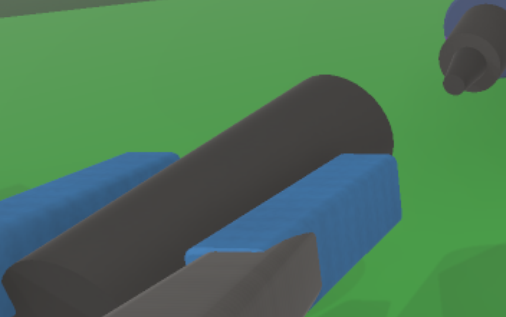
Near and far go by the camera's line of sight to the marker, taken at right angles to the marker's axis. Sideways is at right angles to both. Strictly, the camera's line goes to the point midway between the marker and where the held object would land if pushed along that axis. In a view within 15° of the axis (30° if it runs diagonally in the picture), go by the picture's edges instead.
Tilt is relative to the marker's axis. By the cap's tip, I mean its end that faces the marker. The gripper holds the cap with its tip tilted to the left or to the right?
The tip is tilted to the right.
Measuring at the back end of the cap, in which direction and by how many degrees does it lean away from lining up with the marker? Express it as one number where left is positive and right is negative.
+7°
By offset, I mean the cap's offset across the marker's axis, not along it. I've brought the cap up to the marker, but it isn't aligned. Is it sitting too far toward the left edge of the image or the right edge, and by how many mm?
The left edge, 9.9 mm
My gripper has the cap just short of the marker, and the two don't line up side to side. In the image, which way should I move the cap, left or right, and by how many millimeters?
Right, 9.9 mm
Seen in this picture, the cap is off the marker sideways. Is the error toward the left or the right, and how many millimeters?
Toward the left, 9.9 mm
